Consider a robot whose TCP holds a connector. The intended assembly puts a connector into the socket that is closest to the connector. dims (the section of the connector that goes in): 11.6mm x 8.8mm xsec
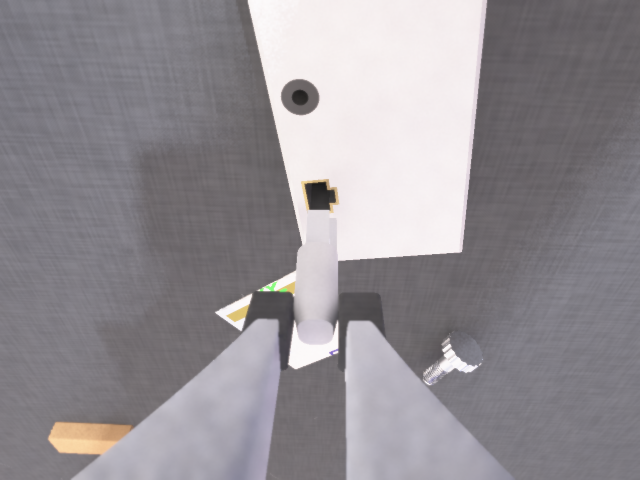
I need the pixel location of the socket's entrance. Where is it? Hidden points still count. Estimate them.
(317,197)

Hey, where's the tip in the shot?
(318,223)

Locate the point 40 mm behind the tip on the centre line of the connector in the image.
(315,331)

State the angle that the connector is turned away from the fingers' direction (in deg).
17°

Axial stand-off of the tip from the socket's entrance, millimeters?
8.1 mm

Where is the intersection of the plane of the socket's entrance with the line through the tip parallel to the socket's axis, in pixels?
(319,206)

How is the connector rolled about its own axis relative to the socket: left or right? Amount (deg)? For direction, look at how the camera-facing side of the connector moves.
Right, 7°

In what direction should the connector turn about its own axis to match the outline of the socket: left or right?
Left

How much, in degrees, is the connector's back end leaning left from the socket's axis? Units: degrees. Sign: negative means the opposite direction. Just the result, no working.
-1

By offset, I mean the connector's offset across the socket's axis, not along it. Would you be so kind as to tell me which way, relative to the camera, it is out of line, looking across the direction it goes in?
Away from the camera
